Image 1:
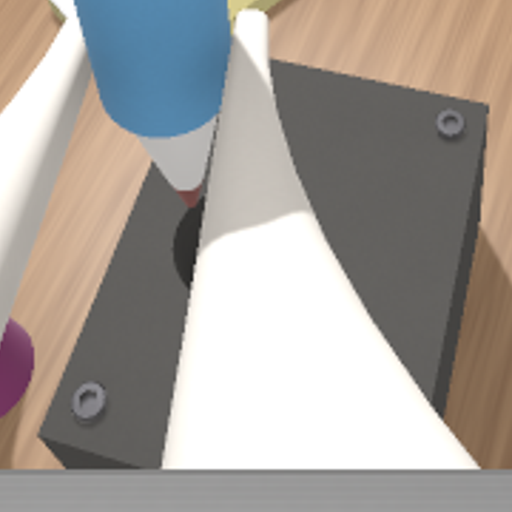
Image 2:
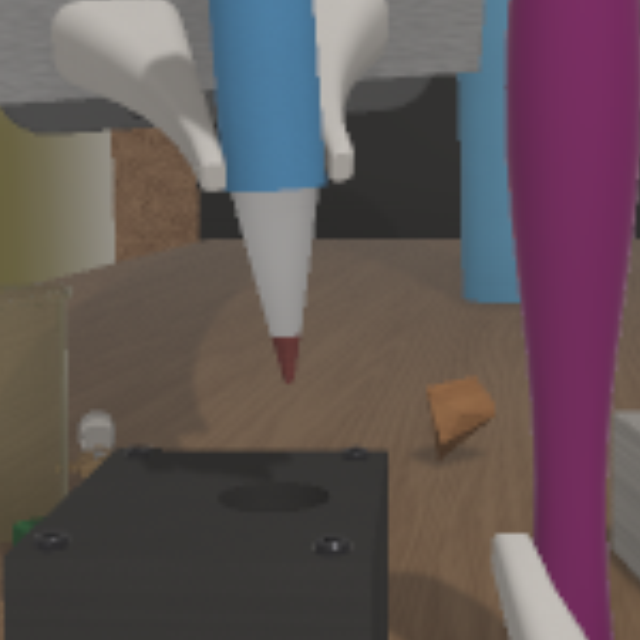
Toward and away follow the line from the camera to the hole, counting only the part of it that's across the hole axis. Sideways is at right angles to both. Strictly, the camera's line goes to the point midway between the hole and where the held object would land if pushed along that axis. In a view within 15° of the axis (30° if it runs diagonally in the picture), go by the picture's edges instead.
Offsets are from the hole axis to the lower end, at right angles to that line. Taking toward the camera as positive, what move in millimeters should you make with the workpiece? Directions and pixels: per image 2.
3 mm
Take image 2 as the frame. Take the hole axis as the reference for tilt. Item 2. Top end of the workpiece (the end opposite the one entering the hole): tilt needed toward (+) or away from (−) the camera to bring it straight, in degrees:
-2°
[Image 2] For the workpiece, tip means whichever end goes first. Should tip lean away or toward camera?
toward
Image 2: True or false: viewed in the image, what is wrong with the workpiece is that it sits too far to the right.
True
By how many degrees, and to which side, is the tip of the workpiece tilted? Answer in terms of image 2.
3° to the right
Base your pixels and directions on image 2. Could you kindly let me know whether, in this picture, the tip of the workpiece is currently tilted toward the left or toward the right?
The tip is tilted toward the right.
